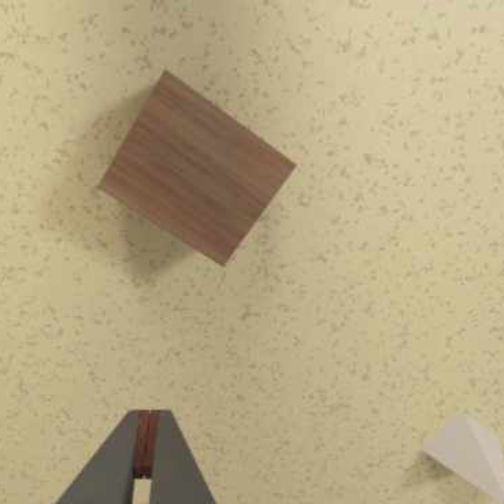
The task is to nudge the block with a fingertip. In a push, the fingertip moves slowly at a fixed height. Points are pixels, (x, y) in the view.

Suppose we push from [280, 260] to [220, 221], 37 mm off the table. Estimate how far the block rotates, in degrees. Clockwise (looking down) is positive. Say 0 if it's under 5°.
11
